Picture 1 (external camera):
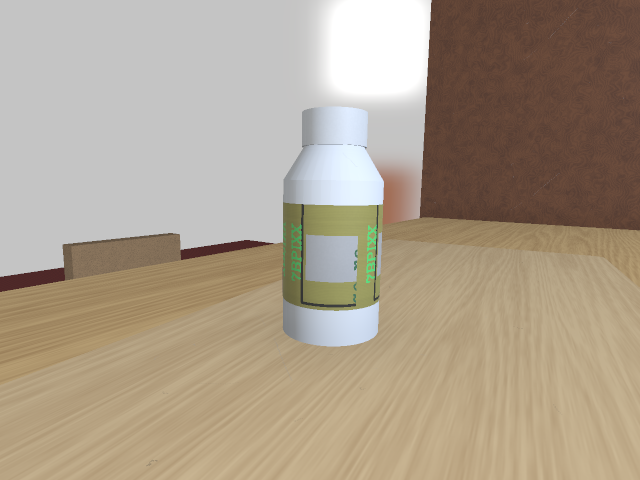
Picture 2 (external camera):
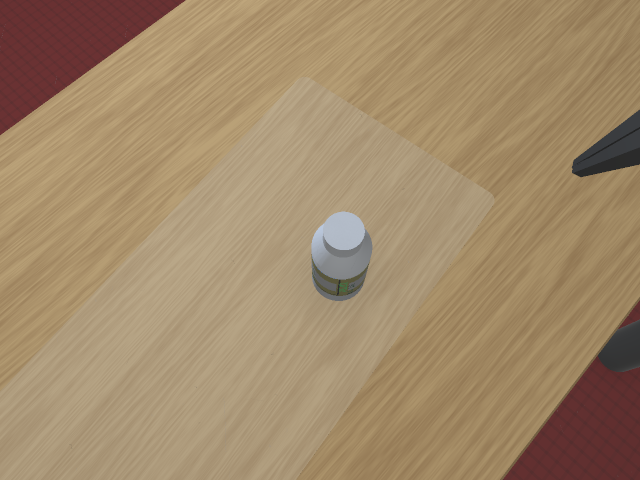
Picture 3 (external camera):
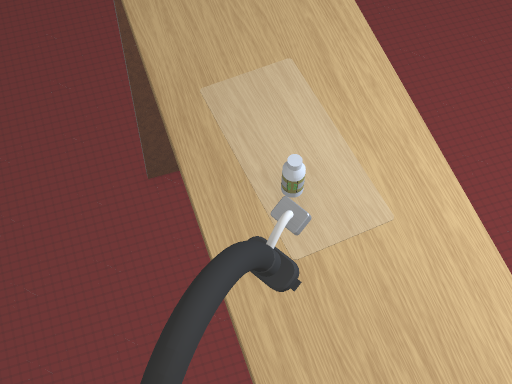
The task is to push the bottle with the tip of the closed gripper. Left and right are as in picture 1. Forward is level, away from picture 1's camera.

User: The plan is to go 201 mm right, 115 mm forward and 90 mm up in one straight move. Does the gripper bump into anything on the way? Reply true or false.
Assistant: false
